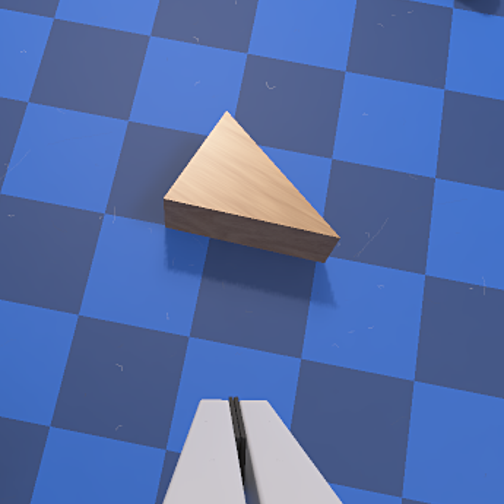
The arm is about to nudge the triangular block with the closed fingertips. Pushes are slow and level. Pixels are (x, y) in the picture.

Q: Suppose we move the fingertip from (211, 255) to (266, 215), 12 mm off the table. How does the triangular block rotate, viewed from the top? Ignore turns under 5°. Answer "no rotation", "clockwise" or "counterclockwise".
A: counterclockwise
